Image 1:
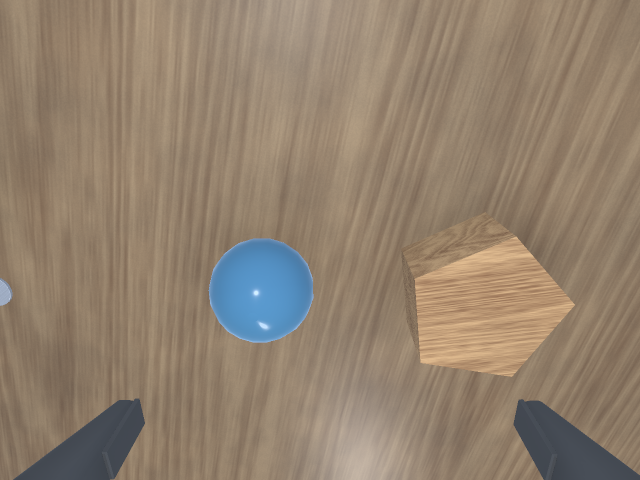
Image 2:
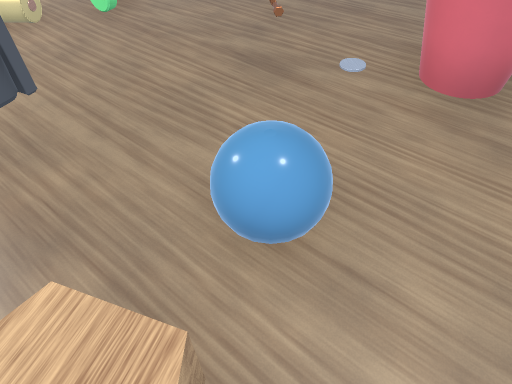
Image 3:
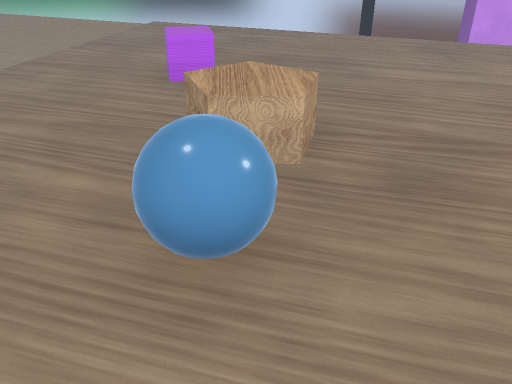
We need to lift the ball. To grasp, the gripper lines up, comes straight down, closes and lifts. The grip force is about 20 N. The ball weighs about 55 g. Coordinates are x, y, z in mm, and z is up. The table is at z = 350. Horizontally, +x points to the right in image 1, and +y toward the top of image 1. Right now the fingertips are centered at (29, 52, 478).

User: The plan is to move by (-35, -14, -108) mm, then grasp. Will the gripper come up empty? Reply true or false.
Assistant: false

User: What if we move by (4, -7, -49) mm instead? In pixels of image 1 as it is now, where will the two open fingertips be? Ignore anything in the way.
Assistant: (207, 333) and (470, 332)
